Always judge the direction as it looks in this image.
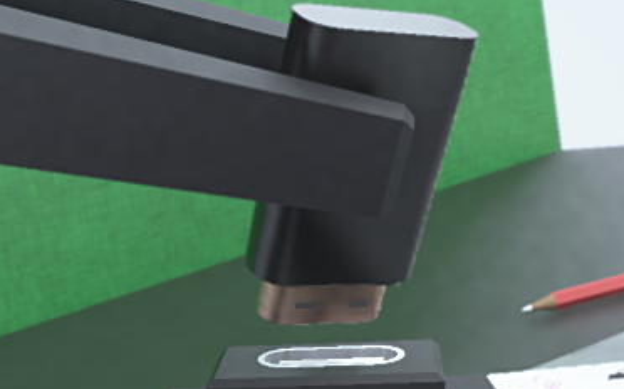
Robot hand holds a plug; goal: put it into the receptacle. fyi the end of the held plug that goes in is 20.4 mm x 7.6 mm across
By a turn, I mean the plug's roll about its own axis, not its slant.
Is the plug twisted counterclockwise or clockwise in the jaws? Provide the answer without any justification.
counterclockwise
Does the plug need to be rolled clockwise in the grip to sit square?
yes
